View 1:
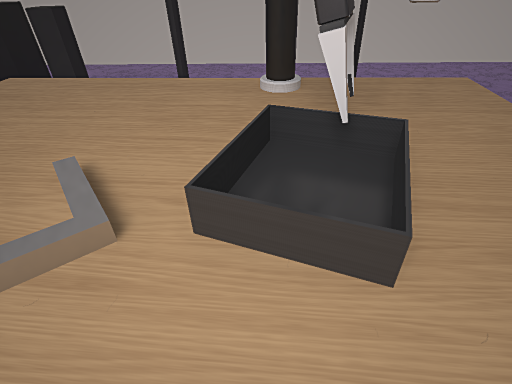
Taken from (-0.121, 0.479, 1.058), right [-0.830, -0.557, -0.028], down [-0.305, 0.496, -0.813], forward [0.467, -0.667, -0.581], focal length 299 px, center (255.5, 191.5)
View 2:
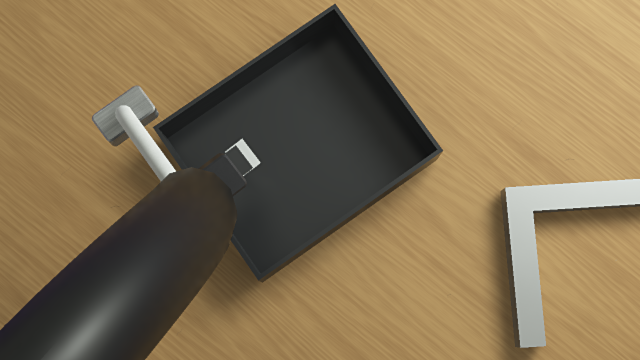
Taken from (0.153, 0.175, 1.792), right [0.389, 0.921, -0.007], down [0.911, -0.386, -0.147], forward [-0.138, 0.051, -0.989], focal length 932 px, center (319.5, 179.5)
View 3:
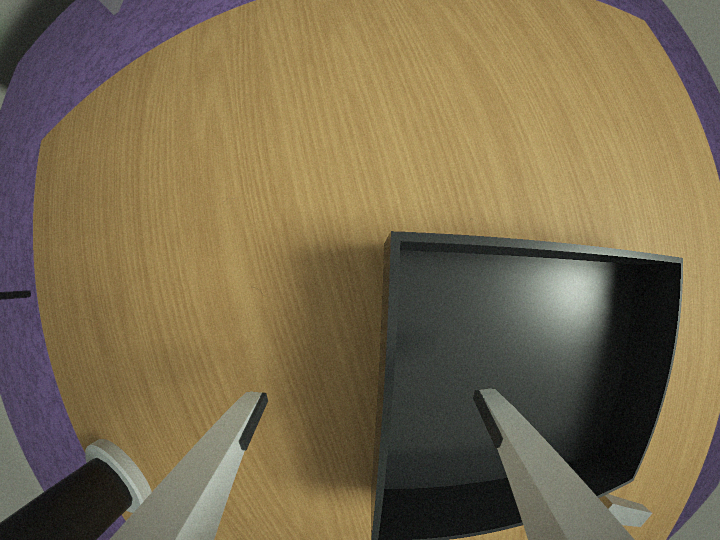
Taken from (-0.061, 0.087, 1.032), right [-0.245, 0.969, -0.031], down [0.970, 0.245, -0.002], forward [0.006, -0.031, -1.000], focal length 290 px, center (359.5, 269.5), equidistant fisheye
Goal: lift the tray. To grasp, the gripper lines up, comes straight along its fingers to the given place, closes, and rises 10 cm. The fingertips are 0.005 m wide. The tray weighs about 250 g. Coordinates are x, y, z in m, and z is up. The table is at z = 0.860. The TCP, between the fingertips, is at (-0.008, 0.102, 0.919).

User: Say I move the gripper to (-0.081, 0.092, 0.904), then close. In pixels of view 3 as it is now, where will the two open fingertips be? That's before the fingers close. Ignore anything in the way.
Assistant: (292, 231) and (485, 229)

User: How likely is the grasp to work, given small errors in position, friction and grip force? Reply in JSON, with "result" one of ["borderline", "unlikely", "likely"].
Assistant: {"result": "unlikely"}

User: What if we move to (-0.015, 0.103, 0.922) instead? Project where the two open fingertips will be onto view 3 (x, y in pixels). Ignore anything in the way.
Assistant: (271, 387) and (484, 383)

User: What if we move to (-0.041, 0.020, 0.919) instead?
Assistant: (138, 276) and (304, 275)

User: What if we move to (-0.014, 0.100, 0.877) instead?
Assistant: (290, 357) and (449, 355)

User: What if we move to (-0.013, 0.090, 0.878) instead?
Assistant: (274, 354) and (433, 354)
